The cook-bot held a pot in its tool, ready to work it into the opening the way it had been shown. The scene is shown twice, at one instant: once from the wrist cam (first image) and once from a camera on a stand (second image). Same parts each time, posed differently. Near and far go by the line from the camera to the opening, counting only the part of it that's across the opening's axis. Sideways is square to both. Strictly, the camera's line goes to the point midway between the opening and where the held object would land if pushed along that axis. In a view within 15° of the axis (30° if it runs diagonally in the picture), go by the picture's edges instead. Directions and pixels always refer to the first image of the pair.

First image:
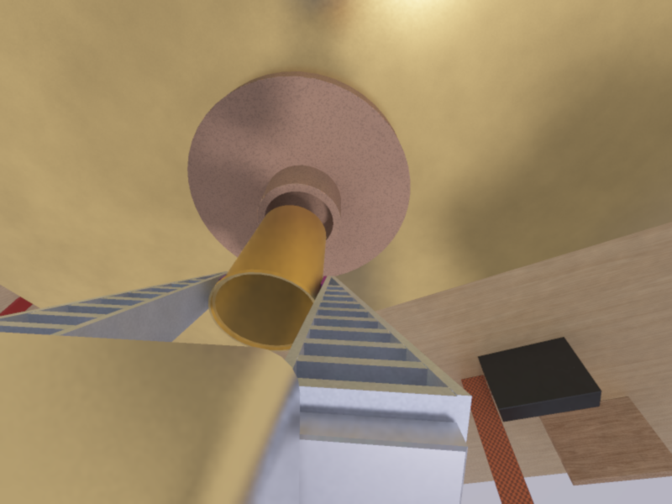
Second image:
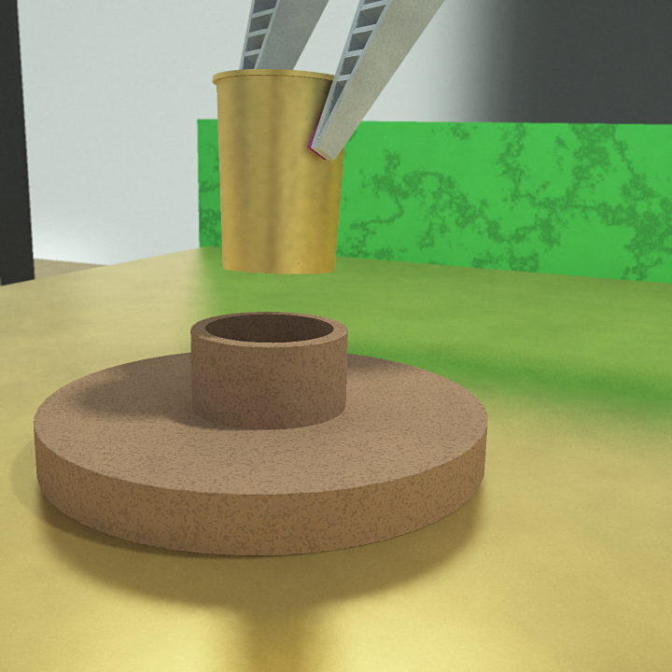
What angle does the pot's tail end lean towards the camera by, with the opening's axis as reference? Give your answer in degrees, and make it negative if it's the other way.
+2.5
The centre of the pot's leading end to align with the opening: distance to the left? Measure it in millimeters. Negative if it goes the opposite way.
-2.1
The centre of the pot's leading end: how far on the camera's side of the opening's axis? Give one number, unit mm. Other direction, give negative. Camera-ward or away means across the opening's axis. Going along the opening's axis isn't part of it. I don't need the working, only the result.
+4.7

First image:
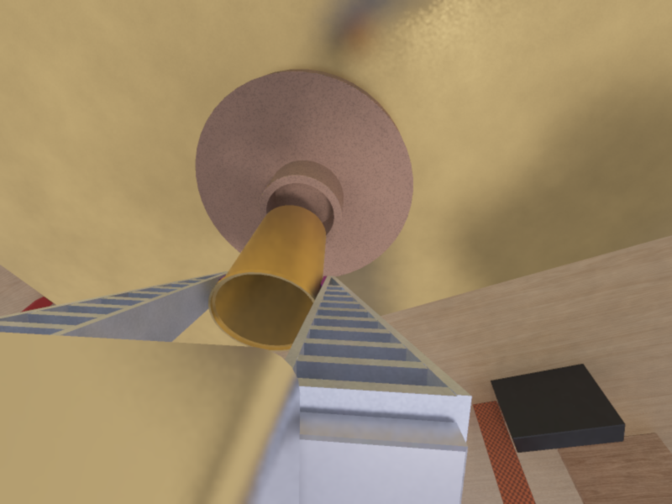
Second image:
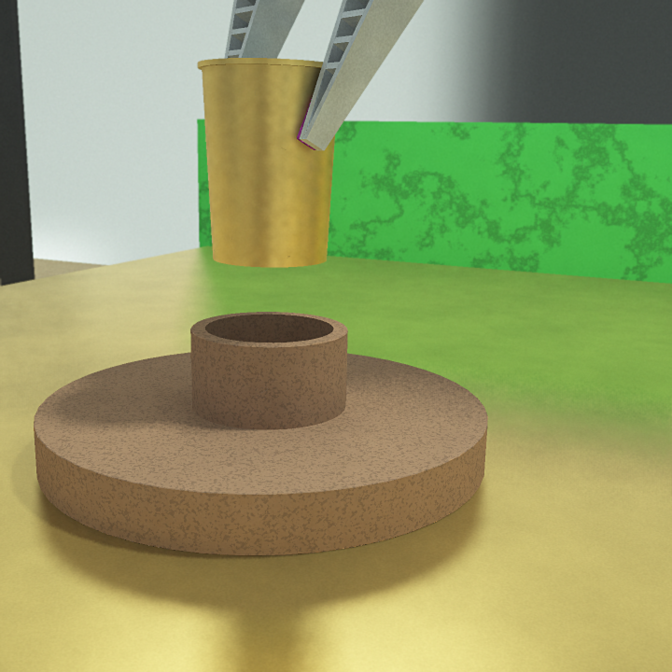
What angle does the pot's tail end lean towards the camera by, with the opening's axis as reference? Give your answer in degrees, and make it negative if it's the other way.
0.0
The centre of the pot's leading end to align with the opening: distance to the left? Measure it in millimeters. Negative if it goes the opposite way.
0.0
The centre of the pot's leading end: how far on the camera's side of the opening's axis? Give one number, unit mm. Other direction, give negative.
0.0

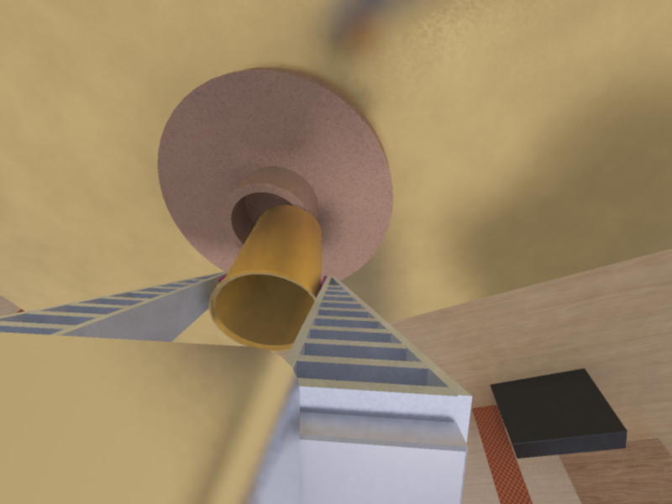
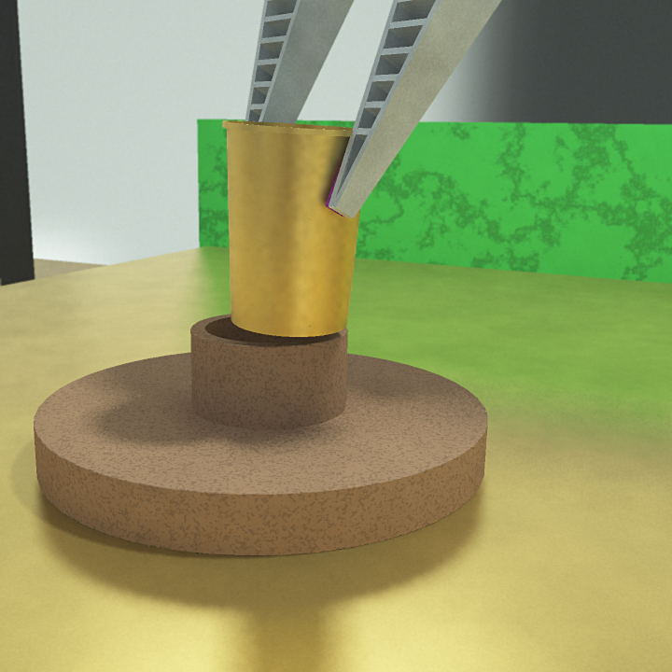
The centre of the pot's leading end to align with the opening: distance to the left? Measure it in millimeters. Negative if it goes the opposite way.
+15.3

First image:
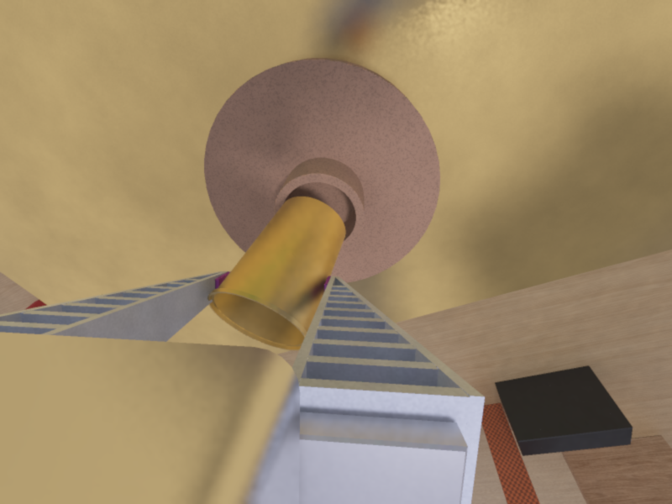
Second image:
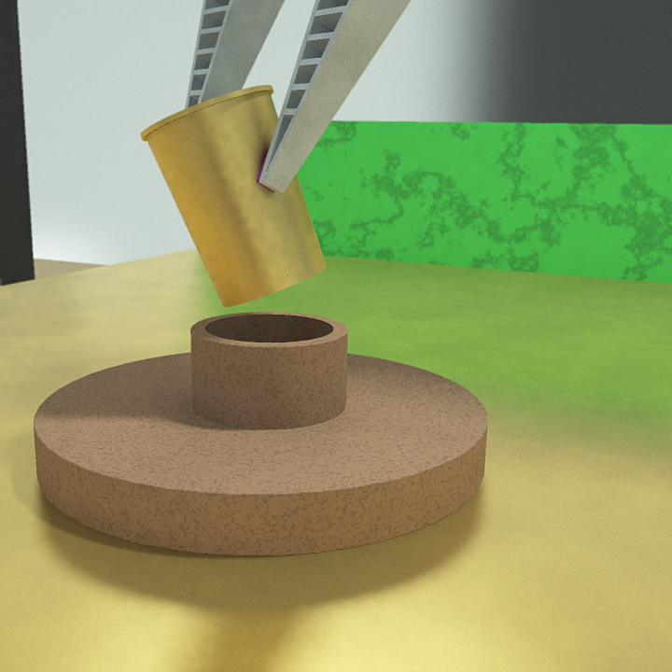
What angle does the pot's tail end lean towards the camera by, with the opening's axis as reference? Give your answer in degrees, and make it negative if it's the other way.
-18.8
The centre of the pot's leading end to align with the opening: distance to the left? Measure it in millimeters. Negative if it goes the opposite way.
-3.0
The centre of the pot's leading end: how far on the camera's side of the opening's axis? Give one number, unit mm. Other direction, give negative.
+3.3

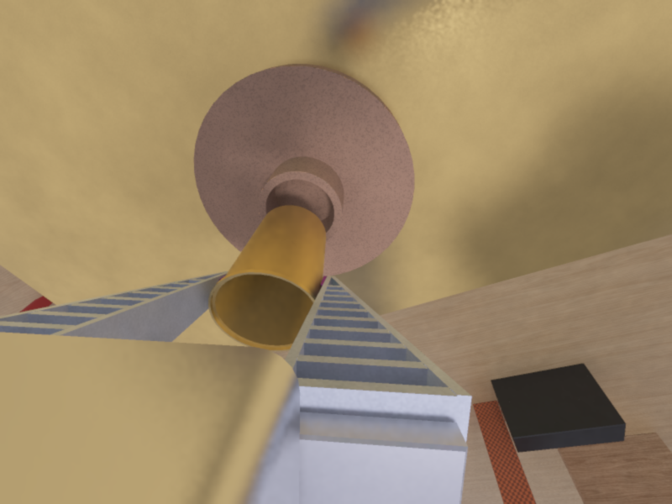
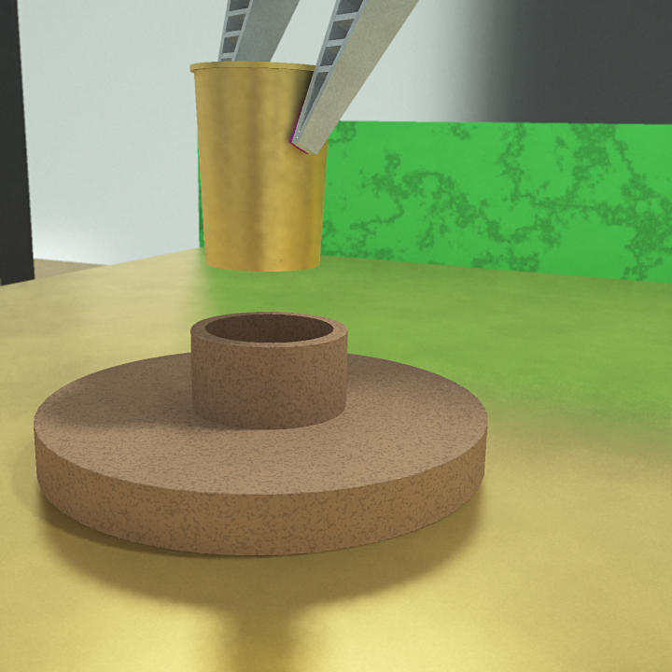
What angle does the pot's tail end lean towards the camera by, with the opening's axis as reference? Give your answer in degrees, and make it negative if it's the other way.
+0.1
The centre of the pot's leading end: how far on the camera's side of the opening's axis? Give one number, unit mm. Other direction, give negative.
-3.2

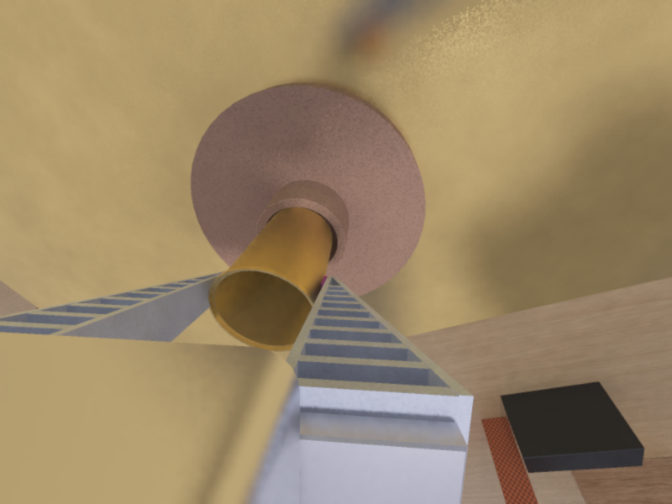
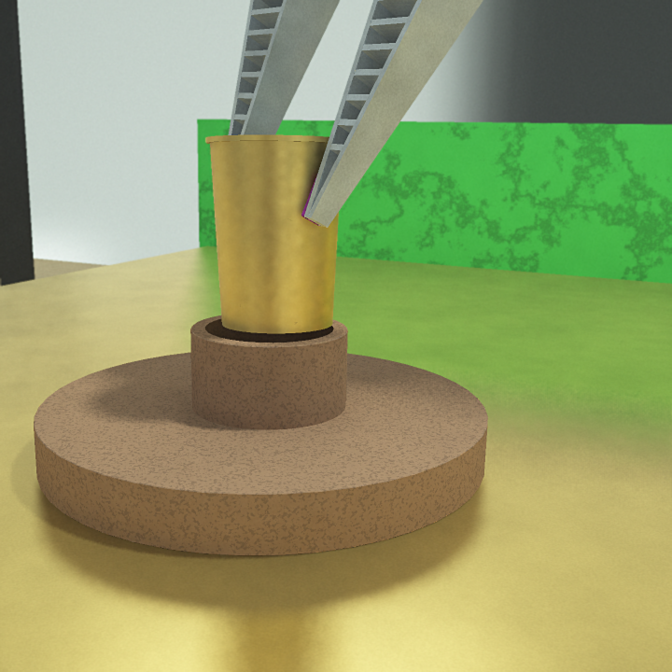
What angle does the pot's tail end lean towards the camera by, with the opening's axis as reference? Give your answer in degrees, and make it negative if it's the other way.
0.0
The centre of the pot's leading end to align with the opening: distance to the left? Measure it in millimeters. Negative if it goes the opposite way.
-1.3
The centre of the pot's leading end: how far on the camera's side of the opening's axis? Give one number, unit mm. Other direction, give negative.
+3.6
